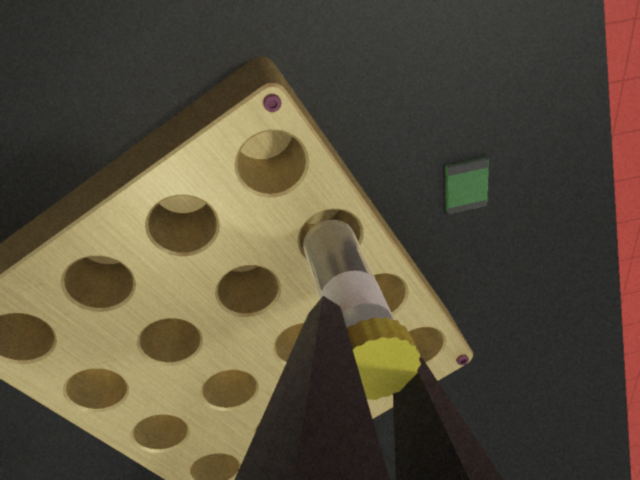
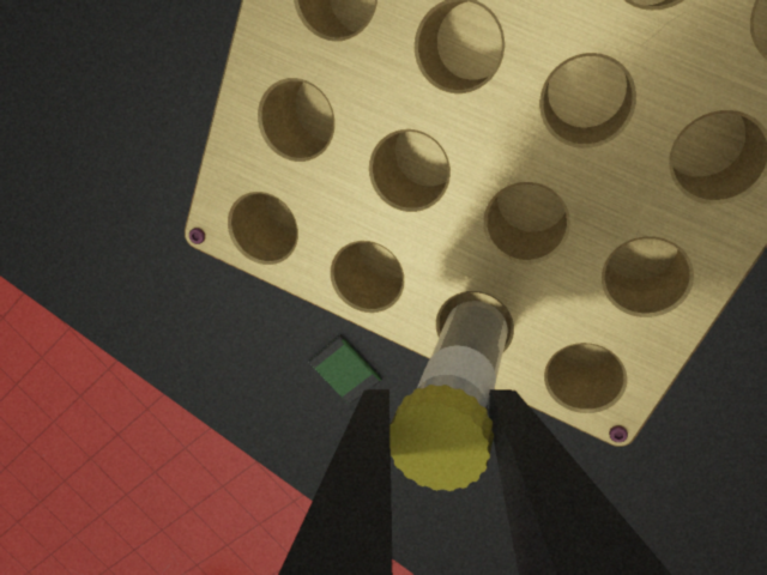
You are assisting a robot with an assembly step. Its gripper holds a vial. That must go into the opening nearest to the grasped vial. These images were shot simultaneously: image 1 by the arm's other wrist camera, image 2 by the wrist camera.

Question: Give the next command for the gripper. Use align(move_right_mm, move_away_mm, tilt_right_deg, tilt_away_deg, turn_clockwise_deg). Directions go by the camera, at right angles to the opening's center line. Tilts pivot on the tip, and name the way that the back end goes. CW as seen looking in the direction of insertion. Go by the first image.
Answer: align(1.2, 0.4, 0, 0, 0)
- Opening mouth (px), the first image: (331, 237)
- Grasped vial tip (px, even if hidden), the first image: (328, 240)
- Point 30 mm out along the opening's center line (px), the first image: (351, 288)
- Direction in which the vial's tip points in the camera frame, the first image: [-0.20, -0.54, 0.82]
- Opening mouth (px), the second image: (474, 327)
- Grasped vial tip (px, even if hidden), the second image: (476, 327)
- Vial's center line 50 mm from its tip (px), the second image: (447, 415)
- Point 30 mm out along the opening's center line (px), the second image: (458, 374)
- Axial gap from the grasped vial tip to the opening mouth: 1.6 mm
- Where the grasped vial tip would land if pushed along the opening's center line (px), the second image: (477, 325)
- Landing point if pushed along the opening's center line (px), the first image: (327, 238)
